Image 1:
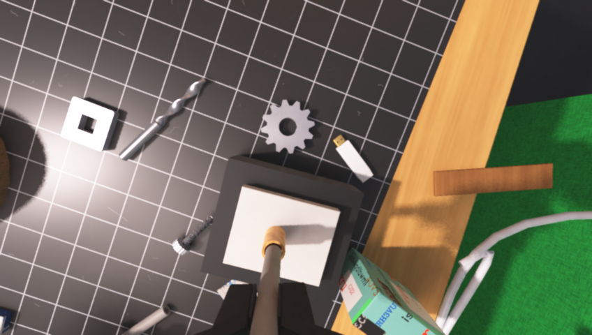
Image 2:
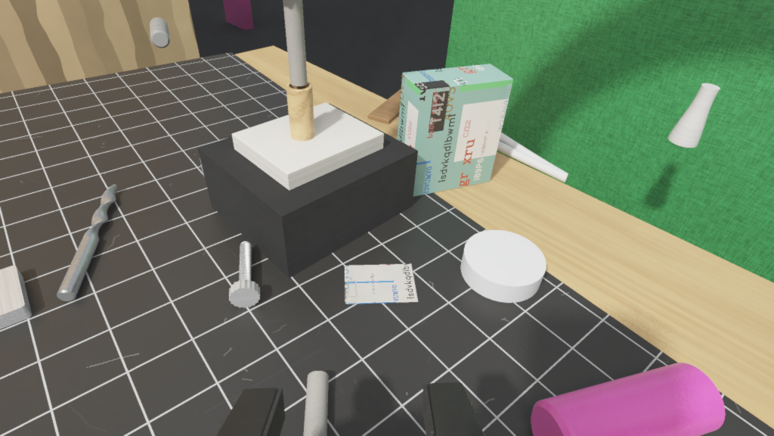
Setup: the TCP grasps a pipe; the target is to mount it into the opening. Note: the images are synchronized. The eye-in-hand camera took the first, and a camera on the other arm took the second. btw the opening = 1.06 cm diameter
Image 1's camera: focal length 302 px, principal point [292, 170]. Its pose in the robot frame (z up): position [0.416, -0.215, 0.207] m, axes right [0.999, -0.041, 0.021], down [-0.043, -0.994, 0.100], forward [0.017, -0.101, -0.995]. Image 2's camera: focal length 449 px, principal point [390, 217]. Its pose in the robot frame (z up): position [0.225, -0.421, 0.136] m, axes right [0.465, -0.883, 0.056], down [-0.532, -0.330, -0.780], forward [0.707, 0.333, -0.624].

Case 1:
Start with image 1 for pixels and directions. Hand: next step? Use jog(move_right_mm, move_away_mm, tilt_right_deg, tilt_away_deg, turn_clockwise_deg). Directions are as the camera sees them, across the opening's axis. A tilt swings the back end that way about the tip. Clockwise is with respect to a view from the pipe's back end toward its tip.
jog(-0.1, 0.1, 0, 0, 0)
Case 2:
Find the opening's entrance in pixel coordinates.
[273, 251]
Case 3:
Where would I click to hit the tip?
[273, 252]
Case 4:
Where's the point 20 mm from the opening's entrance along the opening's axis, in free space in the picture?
[271, 266]
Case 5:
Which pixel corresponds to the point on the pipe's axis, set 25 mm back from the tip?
[271, 271]
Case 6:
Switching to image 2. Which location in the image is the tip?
[298, 82]
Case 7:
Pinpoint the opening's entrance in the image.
[299, 85]
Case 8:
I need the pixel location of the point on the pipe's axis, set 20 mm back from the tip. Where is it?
[296, 43]
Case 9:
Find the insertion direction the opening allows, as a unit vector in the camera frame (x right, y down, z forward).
[-0.06, 0.78, 0.62]
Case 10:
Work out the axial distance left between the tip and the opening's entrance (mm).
1.2
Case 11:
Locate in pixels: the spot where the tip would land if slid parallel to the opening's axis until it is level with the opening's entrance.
[299, 85]
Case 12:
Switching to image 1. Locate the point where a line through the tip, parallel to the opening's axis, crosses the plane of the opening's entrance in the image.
[273, 251]
